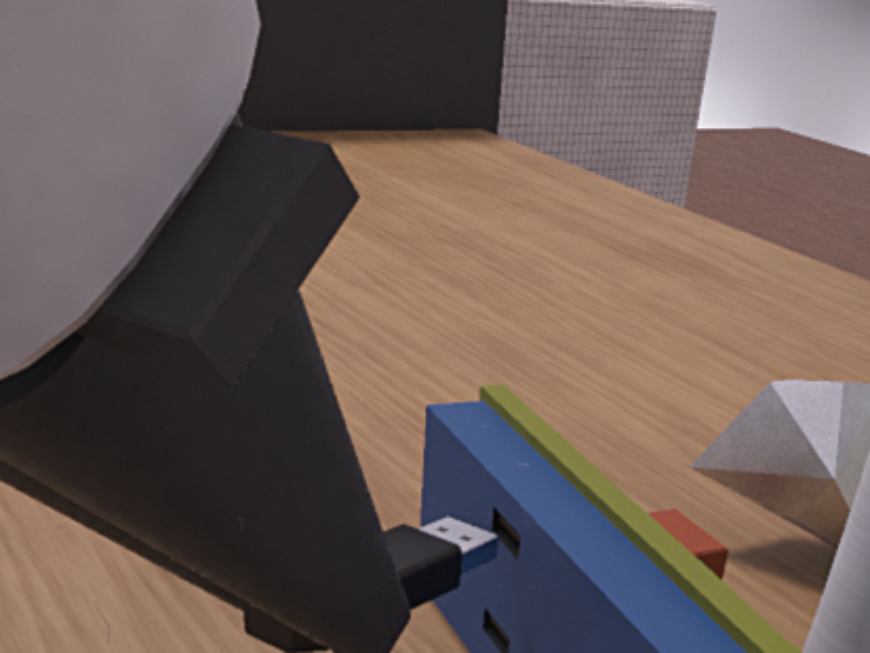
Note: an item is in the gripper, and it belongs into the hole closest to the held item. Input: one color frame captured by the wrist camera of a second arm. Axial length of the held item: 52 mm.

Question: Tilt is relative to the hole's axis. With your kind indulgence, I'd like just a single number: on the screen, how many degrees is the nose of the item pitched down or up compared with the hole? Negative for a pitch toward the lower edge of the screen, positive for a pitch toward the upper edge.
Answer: +11°

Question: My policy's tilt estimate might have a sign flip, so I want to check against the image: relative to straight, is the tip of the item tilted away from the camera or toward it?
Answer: The tip is tilted away from the camera.

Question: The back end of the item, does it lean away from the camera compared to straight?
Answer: No

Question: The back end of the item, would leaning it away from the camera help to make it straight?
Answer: Yes
